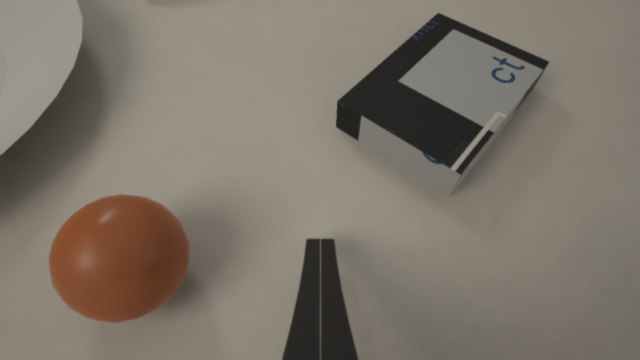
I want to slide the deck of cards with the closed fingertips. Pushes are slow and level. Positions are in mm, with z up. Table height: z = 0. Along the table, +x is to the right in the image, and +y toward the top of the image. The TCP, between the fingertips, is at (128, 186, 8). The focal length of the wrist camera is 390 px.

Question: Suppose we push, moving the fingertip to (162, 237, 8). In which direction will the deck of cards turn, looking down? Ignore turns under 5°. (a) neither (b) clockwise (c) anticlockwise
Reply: a

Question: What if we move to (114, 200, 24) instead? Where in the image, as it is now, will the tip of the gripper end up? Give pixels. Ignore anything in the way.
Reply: (279, 186)

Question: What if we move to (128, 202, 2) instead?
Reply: (320, 212)

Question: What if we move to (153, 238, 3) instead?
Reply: (377, 138)
